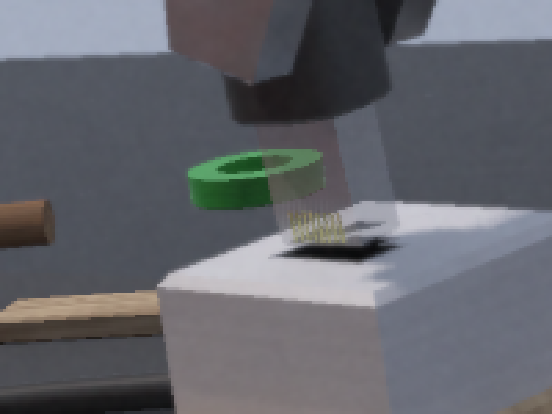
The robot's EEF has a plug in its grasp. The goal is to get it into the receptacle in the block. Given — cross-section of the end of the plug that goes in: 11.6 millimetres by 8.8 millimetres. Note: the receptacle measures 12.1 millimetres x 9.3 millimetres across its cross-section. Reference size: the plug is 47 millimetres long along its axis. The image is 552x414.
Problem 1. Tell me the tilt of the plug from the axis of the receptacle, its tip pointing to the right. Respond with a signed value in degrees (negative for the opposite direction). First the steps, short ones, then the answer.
Tip at (340, 236)
20 mm back along its center line: (302, 63)
If it were straight, that would be at (315, 59)
The difference has a component of 13.4 px to the left
At about 9.36 px/mm, that's 13.4 / 9.36 = 1.4 mm
Its back end leans asin(1.4 / 20) = 4° that way, so its tip points to the right
=> +4
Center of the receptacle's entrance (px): (338, 251)
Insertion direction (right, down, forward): [0.18, 0.97, 0.18]
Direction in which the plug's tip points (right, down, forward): [0.25, 0.95, 0.19]
